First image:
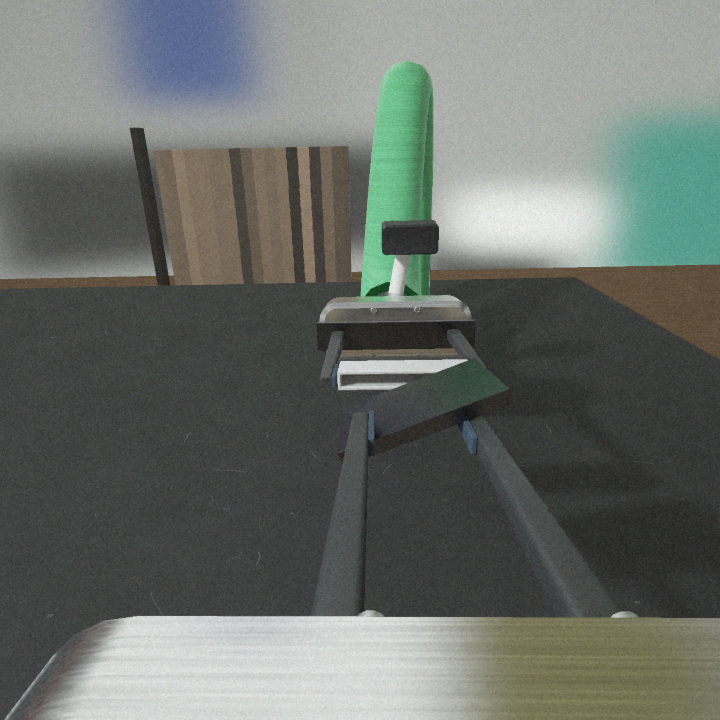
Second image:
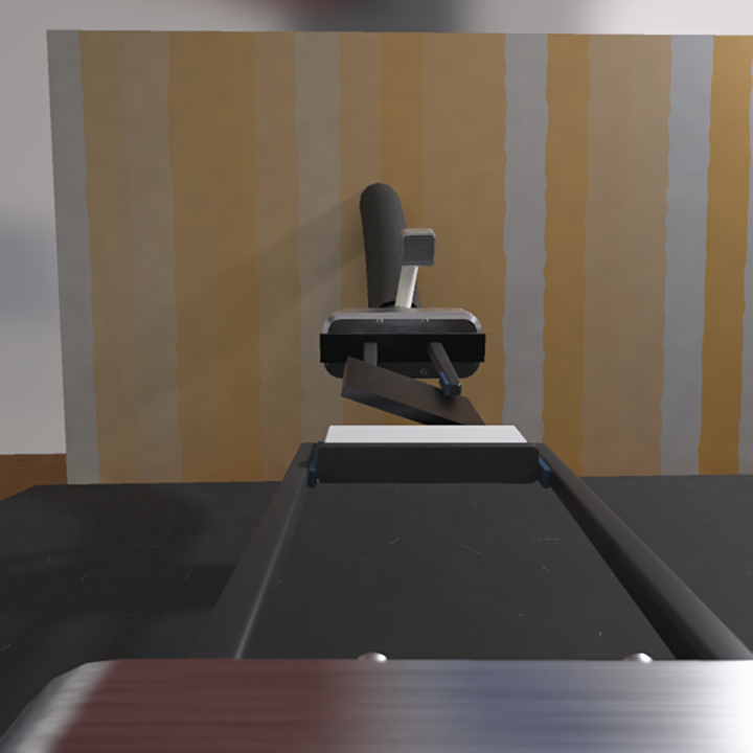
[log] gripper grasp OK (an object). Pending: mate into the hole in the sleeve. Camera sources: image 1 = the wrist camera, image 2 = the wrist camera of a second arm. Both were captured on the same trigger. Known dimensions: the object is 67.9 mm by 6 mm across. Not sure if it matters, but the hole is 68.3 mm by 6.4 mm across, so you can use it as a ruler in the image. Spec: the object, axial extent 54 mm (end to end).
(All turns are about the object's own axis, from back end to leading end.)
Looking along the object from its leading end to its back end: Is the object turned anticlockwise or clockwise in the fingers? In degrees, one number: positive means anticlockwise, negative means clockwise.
-20

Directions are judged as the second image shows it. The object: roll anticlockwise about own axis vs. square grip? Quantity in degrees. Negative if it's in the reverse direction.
-20

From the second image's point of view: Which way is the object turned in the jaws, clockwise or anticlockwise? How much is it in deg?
clockwise, 20 degrees

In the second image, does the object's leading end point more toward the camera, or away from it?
toward

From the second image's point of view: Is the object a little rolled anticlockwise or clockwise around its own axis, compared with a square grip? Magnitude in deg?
clockwise, 20 degrees
